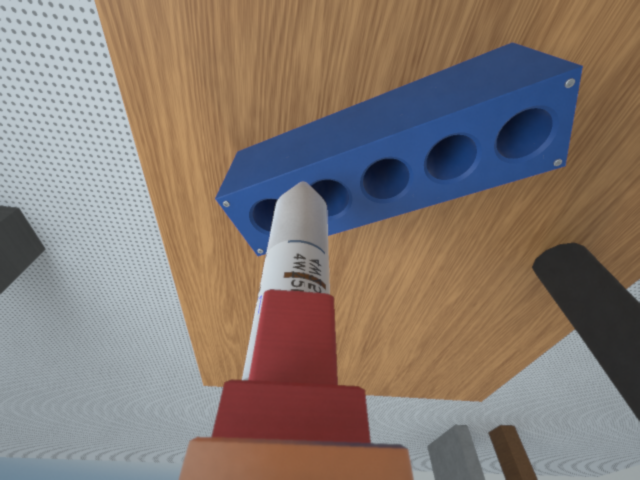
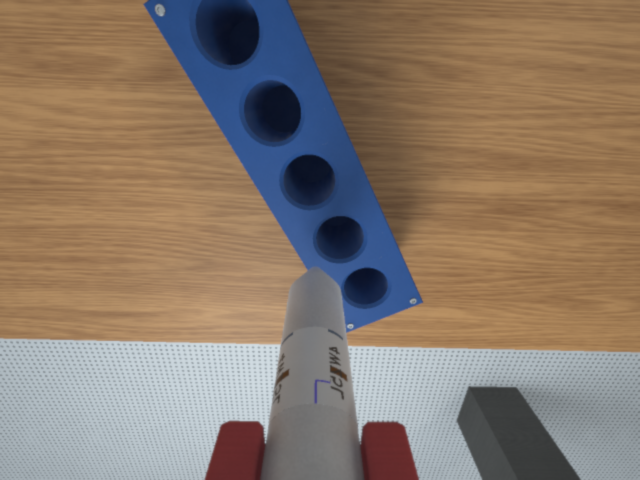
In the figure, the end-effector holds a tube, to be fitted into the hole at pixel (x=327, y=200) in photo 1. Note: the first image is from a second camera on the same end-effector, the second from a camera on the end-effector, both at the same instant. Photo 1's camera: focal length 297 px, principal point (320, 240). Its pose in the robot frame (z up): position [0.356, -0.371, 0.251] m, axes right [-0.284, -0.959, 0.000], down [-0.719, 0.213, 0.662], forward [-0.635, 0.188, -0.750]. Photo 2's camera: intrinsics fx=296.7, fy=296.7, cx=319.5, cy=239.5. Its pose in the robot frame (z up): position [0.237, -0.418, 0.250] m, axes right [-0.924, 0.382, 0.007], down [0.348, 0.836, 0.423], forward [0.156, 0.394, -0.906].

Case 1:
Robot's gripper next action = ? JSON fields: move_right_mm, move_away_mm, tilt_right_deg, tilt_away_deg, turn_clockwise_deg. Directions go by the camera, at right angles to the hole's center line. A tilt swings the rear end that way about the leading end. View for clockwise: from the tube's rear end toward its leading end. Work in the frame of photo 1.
{"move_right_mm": 14.6, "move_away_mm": 15.8, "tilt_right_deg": 0, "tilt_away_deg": 0, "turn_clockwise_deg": 0}
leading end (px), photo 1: (303, 186)
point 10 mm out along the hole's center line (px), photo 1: (327, 209)
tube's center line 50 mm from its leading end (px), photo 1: (298, 245)
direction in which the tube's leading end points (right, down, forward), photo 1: [0.00, -0.66, 0.75]
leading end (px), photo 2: (315, 271)
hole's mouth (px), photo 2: (340, 239)
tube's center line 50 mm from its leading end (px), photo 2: (314, 332)
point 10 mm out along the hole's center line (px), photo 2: (341, 247)
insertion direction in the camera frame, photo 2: [-0.01, -0.42, 0.91]
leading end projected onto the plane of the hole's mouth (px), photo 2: (315, 263)
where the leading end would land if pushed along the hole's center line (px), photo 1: (304, 178)

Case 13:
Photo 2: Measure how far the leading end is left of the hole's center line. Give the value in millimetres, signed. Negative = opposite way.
15.6

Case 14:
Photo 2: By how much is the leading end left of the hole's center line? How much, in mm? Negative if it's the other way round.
15.6
